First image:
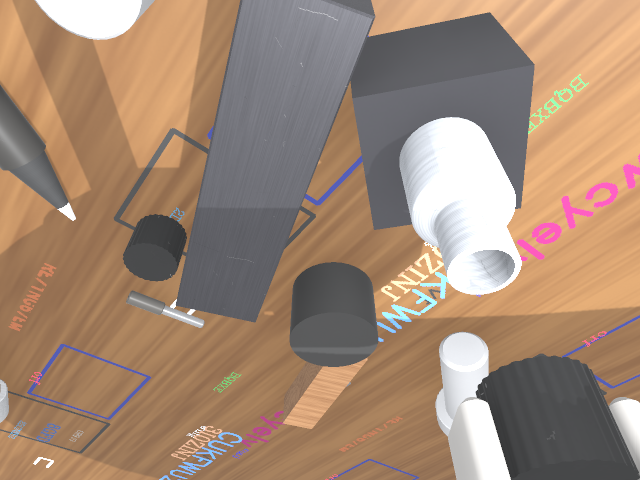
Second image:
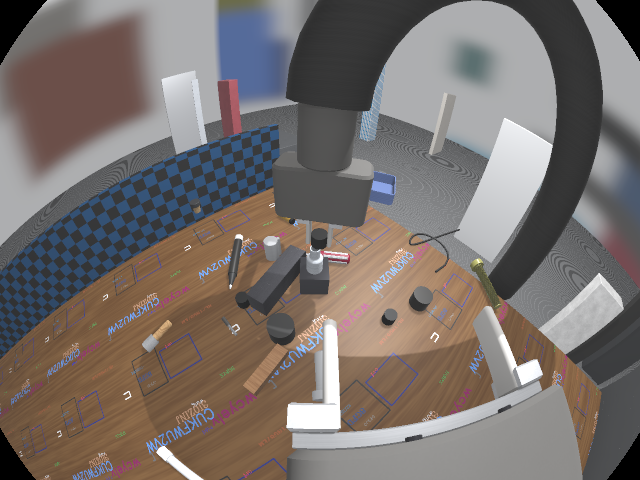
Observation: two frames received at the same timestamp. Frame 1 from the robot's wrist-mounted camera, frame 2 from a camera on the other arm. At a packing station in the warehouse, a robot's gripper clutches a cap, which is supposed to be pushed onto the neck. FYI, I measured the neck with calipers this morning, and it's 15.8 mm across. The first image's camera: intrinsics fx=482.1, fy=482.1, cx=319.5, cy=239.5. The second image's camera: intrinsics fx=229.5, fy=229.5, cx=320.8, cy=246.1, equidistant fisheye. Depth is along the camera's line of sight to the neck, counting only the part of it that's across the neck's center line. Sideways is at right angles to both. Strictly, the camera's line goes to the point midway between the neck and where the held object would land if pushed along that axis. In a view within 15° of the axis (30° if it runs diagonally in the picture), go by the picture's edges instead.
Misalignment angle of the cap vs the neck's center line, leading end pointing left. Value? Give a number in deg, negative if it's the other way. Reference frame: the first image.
-0.9
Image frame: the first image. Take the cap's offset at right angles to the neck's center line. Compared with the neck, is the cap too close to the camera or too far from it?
Too far
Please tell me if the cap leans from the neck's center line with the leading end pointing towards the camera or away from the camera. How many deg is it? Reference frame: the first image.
1.4° towards
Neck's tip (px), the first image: (484,271)
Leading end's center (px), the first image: (533,387)
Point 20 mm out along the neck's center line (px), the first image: (511,347)
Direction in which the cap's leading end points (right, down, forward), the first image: [0.01, -0.68, 0.73]
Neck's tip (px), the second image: (315,248)
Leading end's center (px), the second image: (319,243)
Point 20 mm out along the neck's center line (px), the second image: (315,238)
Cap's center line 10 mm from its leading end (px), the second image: (319,238)
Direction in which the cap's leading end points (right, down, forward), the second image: [-0.04, 0.68, 0.73]
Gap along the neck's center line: 21.5 mm
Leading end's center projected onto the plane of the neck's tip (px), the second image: (318,254)
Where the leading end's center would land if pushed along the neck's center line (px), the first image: (502,305)
